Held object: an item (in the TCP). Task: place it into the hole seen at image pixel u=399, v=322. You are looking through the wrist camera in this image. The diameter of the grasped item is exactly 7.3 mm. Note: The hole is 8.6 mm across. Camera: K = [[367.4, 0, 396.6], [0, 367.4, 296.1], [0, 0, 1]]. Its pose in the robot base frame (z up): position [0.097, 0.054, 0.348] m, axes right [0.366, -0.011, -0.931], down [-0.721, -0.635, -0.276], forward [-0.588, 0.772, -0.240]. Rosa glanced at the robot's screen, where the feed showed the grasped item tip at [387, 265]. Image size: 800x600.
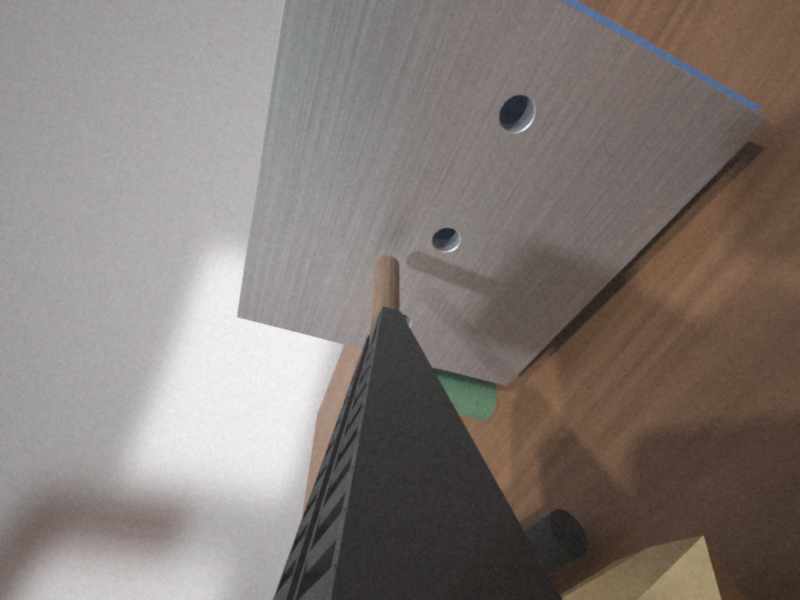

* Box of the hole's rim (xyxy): [388, 314, 411, 330]
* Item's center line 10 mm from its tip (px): [386, 286]
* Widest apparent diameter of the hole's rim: 22 px
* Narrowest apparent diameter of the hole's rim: 16 px
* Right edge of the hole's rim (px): [411, 322]
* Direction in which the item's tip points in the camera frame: [0.00, -0.66, 0.75]
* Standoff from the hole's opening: 8.6 mm
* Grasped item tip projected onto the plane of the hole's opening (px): [387, 249]

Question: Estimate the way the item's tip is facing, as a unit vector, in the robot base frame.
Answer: [0.03, 1.00, 0.00]

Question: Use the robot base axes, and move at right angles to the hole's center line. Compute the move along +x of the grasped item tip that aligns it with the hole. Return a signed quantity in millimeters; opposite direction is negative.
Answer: -29.4

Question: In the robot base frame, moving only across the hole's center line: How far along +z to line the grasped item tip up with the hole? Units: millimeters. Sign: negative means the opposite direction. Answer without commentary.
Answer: -15.9

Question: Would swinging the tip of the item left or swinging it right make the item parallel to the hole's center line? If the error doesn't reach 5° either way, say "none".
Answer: none

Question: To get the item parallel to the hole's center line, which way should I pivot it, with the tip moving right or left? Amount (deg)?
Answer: 0°

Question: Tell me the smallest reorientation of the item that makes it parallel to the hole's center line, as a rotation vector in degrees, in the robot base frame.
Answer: [0, 0, 0]

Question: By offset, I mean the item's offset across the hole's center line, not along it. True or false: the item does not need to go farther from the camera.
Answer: False

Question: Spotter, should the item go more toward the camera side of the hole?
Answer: No

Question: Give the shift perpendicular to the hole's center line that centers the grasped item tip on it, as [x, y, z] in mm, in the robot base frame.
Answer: [-29.4, 0.9, -15.9]

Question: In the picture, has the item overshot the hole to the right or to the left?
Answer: It has overshot to the left.

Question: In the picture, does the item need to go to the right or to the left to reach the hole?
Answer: It needs to go to the right.
